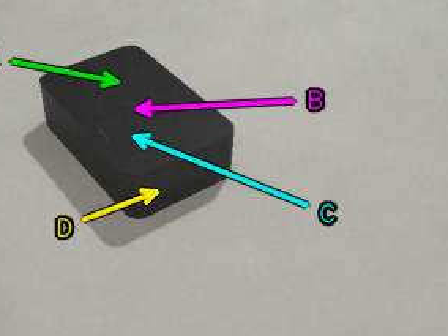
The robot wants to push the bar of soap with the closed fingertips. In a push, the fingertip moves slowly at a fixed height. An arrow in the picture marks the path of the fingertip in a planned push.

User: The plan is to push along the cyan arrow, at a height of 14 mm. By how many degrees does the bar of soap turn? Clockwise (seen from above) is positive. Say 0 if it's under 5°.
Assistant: 14
